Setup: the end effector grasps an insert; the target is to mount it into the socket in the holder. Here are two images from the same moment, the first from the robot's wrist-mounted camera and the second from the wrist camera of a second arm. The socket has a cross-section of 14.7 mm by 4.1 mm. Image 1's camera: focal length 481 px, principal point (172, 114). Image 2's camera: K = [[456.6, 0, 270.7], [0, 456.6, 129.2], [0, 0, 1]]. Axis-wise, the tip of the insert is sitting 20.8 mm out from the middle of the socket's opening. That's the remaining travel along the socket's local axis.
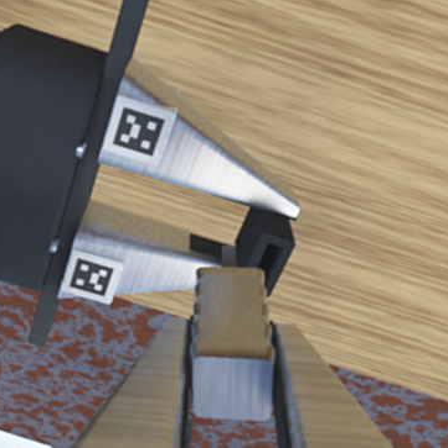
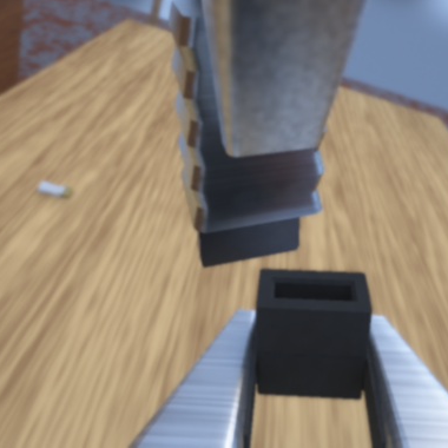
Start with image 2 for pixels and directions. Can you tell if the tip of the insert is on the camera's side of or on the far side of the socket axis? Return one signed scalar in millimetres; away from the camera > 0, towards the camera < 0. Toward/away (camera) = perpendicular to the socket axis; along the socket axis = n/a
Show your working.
Image 2: tip at (248, 252), socket at (313, 288)
Image 1: tip at (228, 268), socket at (265, 265)
Let g be the gap along the axis, d the offset away from image 2's camera, and s the offset to the right in image 2
s ≈ -10.4 mm
In image 2 it looks 4.1 mm out along the axis: 0.74 g + 0.68 d + 0.05 s = 4.1
In image 1 it looks -9.1 mm across the axis (right is positive): 0.88 d - 0.47 s = -9.1
Solving: g = 20.8 mm, d = -15.9 mm
Answer: -15.9
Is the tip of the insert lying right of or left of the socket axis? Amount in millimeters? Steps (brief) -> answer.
Tip at (248, 252), socket at (313, 288)
Gap along the axis ≈ 20.8 mm
Pushed straight in, it lands at (251, 358)
Its miss has a component of 60.1 px left
Scale that way ≈ 5.75 px/mm
Offset = 60.1 / 5.75 = 10.5 mm
Answer: left, 10.5 mm
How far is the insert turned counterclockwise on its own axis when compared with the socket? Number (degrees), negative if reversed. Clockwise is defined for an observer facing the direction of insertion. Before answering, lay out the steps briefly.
Across its tip, its midline runs from (202, 260) to (293, 243)
Matched to the socket, that would run from (202, 250) to (295, 253)
So it's rolled about 20° counterclockwise
Answer: 20
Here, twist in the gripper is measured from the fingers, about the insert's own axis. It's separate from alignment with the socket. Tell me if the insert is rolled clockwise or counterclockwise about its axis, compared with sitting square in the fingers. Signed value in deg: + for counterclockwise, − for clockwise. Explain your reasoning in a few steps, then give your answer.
Across its tip, its midline runs from (202, 260) to (293, 243)
Square in the fingers, that would run from (202, 260) to (293, 244)
So it's rolled about 1° counterclockwise
Answer: 1
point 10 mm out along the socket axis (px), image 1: (269, 289)
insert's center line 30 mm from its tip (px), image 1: (231, 371)
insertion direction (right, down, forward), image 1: [0.09, -0.34, 0.93]
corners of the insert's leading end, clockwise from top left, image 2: (200, 254), (289, 237), (296, 250), (204, 268)
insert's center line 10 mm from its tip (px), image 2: (247, 190)
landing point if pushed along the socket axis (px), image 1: (226, 221)
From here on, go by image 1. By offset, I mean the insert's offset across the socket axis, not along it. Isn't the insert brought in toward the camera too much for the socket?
Yes
